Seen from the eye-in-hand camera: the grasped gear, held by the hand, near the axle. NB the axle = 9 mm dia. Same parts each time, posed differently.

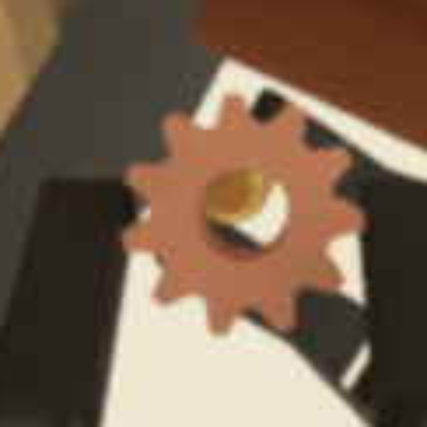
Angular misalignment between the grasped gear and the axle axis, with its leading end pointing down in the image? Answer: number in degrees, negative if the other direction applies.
1

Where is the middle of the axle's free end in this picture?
(229, 189)

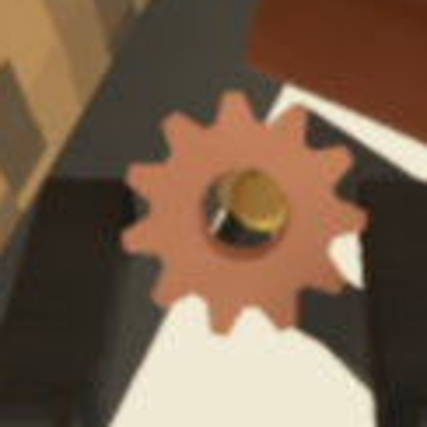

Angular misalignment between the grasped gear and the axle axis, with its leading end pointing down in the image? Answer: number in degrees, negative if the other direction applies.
0

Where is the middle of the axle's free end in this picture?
(262, 198)

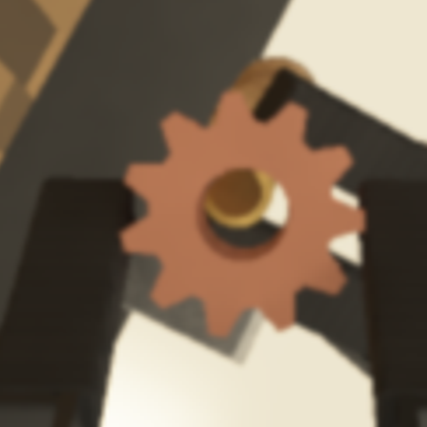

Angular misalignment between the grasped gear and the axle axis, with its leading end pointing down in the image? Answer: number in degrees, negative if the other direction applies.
9

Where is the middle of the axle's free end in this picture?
(236, 192)

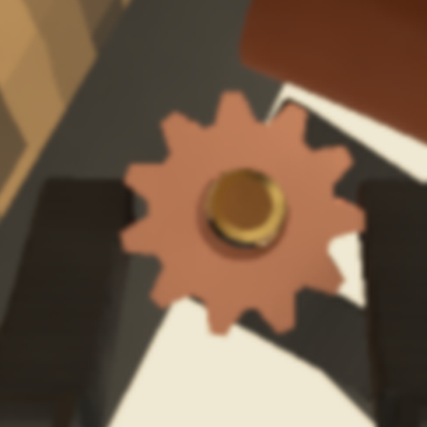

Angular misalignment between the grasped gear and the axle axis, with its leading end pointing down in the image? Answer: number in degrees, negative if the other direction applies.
0

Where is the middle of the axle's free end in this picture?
(247, 205)

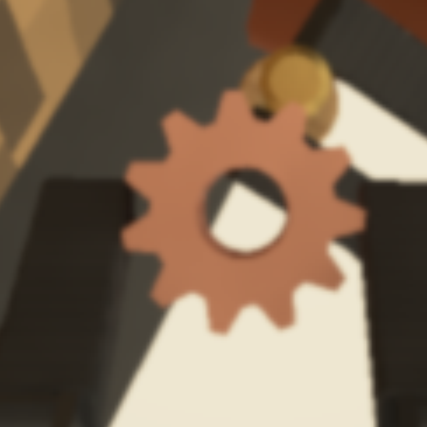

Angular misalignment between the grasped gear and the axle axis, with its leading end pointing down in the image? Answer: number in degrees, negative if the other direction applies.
0

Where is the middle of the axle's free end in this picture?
(295, 80)

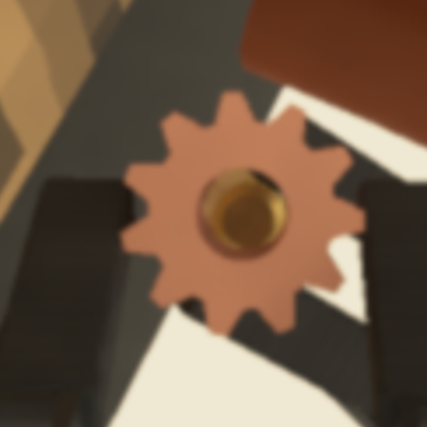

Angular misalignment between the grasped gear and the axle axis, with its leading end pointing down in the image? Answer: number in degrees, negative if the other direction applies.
0

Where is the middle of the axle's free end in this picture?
(248, 221)

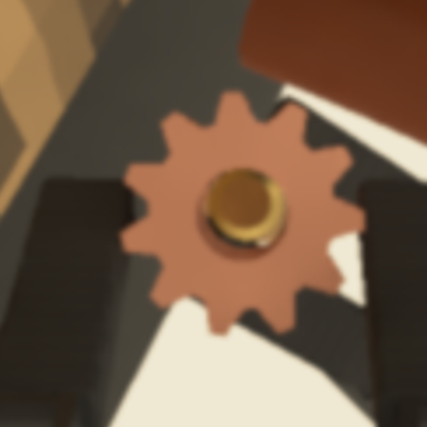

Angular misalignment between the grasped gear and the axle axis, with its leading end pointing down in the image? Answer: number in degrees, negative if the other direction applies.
0

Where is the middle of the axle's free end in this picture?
(245, 203)

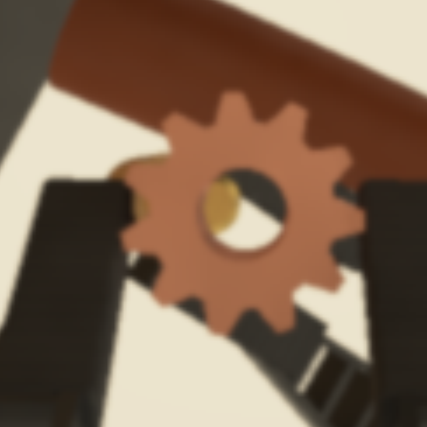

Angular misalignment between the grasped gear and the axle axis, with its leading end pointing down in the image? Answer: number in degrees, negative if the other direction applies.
-1

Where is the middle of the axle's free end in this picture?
(210, 203)
